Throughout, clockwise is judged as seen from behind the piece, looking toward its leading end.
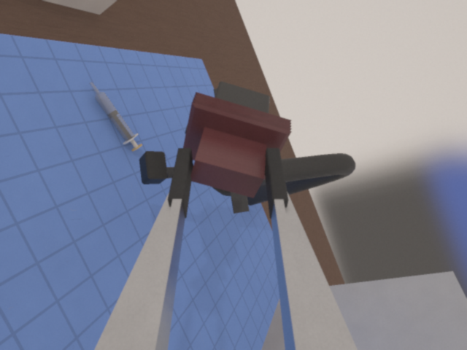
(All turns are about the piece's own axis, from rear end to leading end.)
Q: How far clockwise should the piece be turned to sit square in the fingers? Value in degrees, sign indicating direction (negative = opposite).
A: -14.7
